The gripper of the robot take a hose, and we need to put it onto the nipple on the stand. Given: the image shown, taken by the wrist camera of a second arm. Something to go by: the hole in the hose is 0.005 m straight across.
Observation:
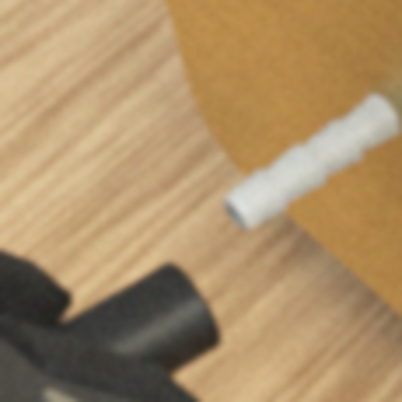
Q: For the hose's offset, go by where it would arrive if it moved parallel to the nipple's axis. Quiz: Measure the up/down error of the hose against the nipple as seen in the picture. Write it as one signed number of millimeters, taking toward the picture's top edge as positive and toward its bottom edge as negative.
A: -4.9 mm
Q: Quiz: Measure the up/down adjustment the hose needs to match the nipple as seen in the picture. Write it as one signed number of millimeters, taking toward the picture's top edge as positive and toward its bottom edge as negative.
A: +4.9 mm
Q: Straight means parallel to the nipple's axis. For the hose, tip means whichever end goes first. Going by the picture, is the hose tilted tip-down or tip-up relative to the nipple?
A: tip-down
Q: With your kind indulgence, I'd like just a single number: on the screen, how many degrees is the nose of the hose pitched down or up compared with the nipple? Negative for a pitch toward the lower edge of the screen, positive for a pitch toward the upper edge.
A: -4°
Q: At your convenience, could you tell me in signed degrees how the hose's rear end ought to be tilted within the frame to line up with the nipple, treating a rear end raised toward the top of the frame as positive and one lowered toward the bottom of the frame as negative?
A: -4°
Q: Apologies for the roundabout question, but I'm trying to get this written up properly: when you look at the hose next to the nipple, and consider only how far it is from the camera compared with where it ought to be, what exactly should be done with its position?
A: Move it closer to the camera
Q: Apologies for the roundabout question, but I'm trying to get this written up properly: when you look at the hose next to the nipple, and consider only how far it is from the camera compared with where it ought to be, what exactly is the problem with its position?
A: It's too far from the camera
